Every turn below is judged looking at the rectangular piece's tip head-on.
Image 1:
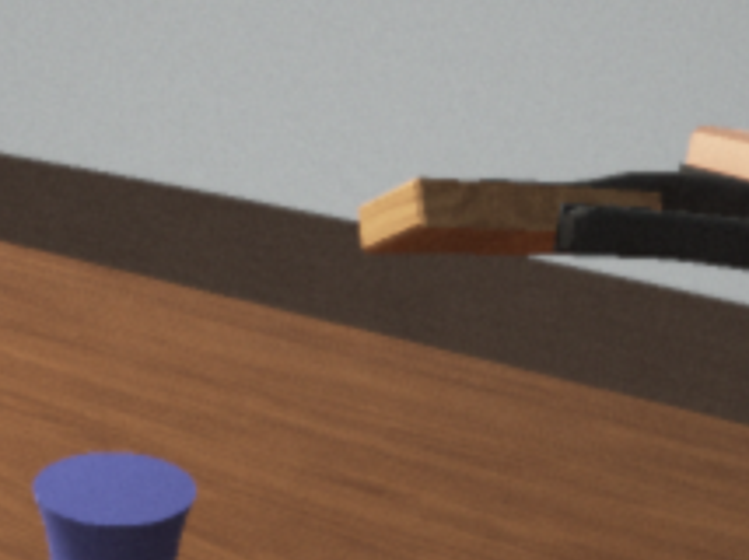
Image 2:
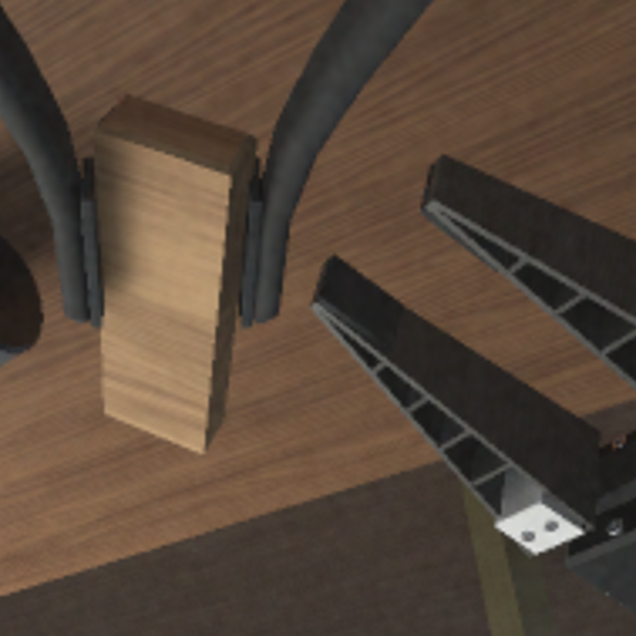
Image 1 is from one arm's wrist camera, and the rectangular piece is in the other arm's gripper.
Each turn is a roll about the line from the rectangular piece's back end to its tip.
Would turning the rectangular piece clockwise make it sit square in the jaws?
Yes
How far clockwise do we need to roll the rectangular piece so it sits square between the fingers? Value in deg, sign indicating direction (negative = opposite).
+26
